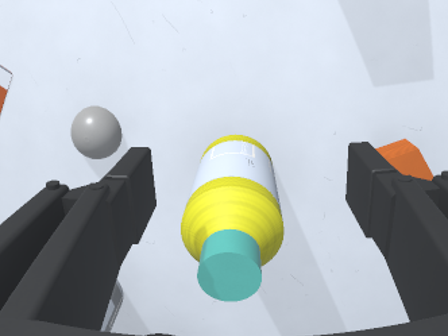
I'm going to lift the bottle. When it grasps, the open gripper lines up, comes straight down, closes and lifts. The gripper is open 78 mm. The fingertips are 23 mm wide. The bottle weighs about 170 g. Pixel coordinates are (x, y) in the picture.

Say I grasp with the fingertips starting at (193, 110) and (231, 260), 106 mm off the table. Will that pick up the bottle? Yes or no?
No
